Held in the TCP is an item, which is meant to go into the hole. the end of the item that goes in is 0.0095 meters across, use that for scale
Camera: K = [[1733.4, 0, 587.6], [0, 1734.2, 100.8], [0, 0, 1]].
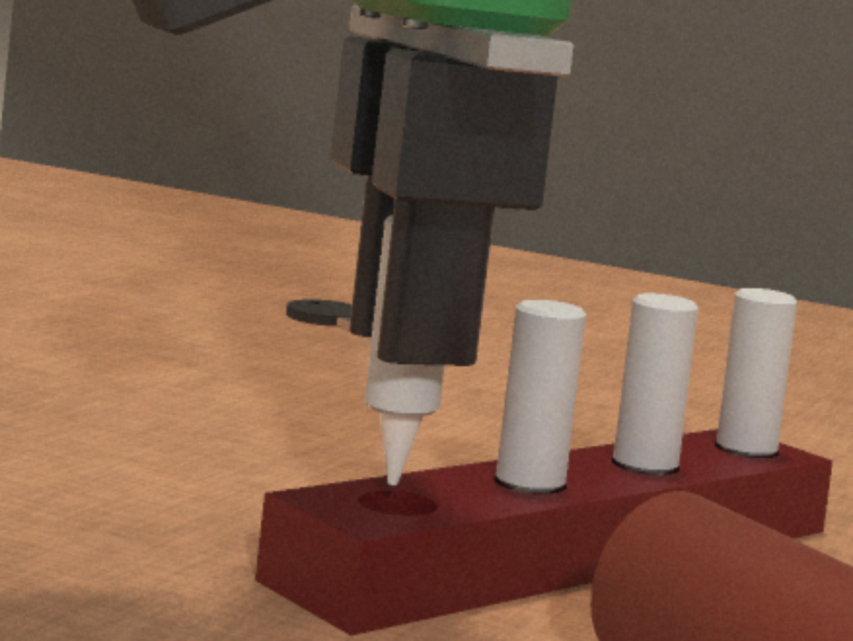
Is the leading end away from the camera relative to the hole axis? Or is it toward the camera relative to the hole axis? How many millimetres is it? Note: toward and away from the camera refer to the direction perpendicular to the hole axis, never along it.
Away, 1.9 mm

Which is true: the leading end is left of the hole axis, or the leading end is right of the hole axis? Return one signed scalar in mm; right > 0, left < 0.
-1.5

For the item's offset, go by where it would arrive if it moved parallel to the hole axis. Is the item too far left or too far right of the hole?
left

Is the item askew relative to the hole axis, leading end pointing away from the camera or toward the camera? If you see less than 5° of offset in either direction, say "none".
none

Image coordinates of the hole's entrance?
x=398, y=503

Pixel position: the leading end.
x=392, y=483

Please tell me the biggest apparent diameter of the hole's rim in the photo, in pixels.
80 px

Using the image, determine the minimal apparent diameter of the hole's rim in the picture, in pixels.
24 px

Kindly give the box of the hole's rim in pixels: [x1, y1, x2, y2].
[358, 490, 437, 515]

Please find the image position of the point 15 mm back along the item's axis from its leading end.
x=401, y=409

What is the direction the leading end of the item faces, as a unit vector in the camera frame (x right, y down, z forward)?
[-0.12, 0.99, 0.06]

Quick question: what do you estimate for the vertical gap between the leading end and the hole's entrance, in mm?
3.3 mm

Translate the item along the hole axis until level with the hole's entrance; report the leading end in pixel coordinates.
x=391, y=499
